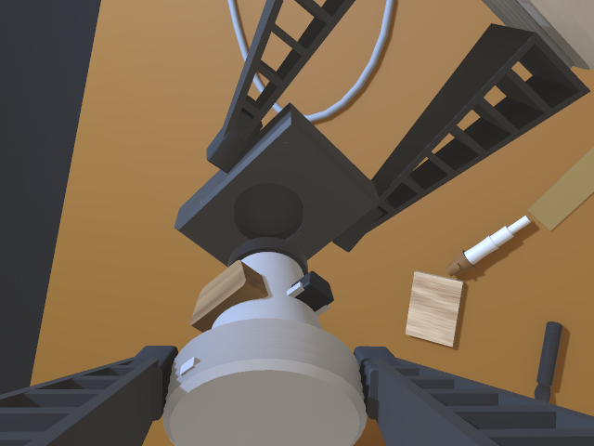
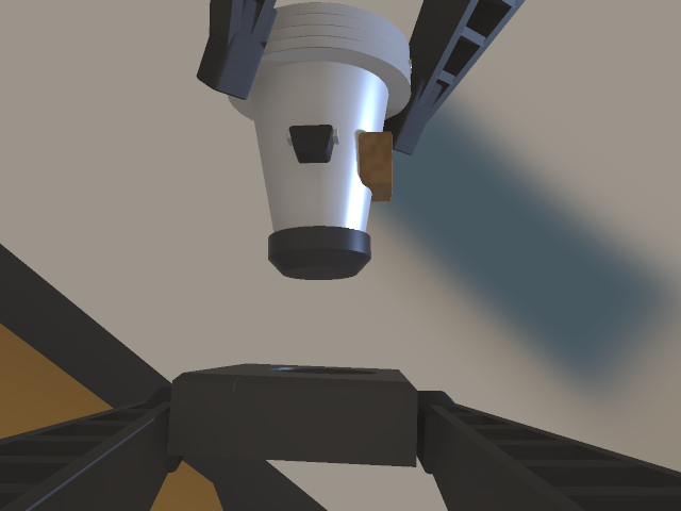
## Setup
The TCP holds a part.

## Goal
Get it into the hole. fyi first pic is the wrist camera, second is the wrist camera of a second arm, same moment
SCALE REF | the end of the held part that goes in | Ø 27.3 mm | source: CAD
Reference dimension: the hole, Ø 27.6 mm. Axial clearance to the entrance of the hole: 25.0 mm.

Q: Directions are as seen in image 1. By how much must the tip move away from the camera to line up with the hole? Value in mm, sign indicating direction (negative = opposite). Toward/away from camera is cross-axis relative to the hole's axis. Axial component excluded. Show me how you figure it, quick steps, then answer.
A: Image 1: tip at (268, 260), hole at (268, 214)
Image 2: tip at (319, 273), hole at (323, 370)
Let g be the gap along the axis, d the offset away from image 1's camera, and s the offset to the right in image 1
s ≈ -0.1 mm
In image 1 it looks 15.9 mm out along the axis: 0.53 g + 0.85 d = 15.9
In image 2 it looks 25.1 mm out along the axis: 1.0 g + 0.04 d - 0.03 s = 25.1
Solving: g = 25.0 mm, d = 3.1 mm
Answer: -3.1
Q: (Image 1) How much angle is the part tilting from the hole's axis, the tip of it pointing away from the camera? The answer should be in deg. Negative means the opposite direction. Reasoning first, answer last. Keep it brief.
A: Tip at (268, 260)
50 mm back along its center line: (266, 381)
If it were straight, that would be at (267, 372)
The difference has a component of 10.0 px farther from the camera
At about 2.54 px/mm, that's 10.0 / 2.54 = 3.9 mm
Its tail end leans asin(3.9 / 50) = 4° that way, so its tip points closer to the camera
Answer: -4
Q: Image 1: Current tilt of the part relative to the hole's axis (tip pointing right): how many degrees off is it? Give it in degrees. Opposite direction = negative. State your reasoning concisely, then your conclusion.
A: Tip at (268, 260)
50 mm back along its center line: (266, 381)
If it were straight, that would be at (267, 372)
The difference has a component of 1.1 px left
At about 3.71 px/mm, that's 1.1 / 3.71 = 0.3 mm
Its tail end leans asin(0.3 / 50) = 0° that way
Answer: 0
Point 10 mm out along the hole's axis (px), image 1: (268, 228)
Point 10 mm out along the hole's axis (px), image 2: (324, 331)
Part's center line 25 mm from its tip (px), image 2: (319, 183)
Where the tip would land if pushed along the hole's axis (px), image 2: (315, 370)
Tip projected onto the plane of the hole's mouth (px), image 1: (268, 221)
